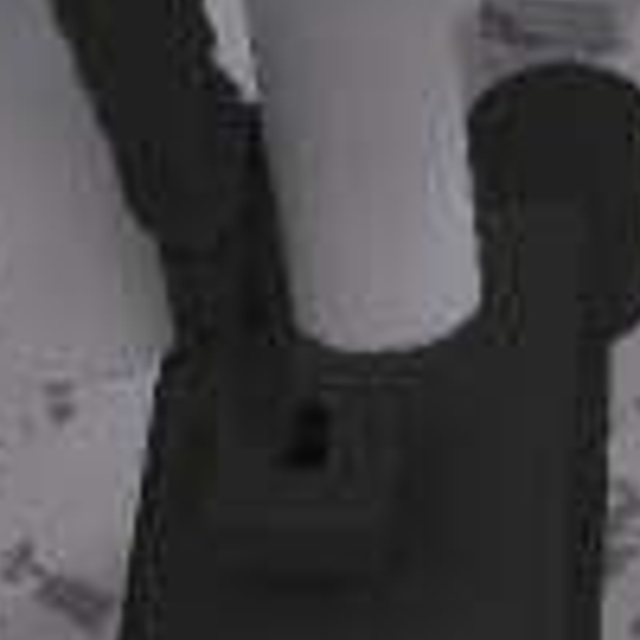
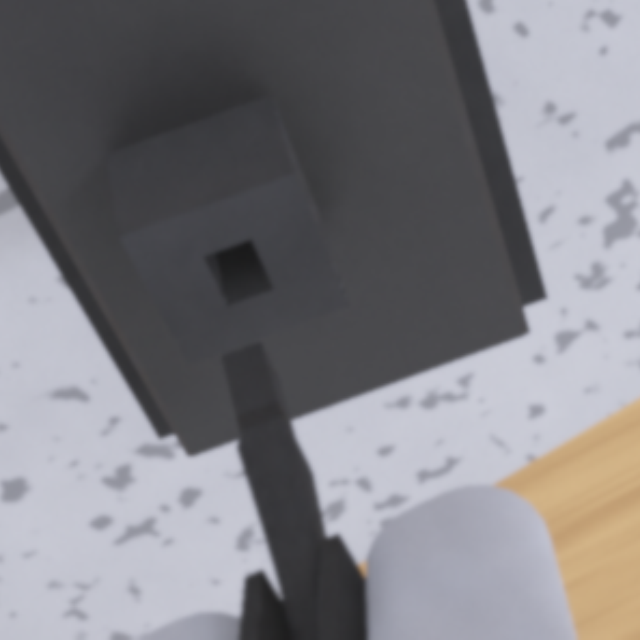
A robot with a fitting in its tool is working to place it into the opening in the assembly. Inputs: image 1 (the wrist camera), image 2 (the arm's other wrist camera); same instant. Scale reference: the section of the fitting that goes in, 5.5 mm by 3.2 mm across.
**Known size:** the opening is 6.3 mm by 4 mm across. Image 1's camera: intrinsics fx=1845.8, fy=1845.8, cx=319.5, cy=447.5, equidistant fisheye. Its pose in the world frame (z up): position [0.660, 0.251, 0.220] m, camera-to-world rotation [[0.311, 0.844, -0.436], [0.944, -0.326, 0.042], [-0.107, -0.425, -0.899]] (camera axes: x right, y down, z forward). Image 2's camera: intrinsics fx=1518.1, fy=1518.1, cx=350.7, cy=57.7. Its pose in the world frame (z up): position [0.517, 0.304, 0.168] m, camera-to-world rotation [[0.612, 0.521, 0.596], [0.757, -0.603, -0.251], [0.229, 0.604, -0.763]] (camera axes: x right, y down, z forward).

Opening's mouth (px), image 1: [303, 435]
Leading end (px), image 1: [274, 418]
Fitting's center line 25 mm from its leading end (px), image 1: [227, 279]
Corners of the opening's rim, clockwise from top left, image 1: [283, 400], [331, 402], [323, 471], [275, 468]
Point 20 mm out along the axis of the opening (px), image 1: [271, 316]
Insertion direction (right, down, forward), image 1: [0.11, 0.43, 0.90]
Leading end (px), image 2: [250, 366]
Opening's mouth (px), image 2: [239, 273]
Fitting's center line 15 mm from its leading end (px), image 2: [296, 538]
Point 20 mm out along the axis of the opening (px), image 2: [288, 478]
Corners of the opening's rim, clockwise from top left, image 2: [203, 256], [251, 239], [274, 289], [227, 306]
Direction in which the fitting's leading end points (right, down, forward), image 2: [-0.26, -0.66, 0.71]
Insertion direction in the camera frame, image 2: [-0.23, -0.60, 0.76]
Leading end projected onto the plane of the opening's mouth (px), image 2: [234, 295]
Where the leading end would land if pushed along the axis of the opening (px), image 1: [286, 459]

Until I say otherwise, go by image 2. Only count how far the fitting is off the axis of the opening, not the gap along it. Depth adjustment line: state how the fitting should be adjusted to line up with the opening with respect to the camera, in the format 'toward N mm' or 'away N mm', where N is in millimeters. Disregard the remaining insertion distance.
toward 2.4 mm

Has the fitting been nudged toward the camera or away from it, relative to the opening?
Away from it

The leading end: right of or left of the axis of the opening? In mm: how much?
0.8 mm left

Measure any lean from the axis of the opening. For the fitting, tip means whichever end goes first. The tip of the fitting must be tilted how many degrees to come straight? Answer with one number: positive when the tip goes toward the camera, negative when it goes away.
-4°

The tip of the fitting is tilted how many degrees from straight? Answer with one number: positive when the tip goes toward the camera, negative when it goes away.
+4°

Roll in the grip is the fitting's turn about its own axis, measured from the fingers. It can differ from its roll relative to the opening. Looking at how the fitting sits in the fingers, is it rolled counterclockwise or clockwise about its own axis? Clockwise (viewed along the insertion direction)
Clockwise

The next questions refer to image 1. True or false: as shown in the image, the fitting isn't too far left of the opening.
False

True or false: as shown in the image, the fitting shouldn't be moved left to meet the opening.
True

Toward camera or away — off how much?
1.7 mm toward the camera.
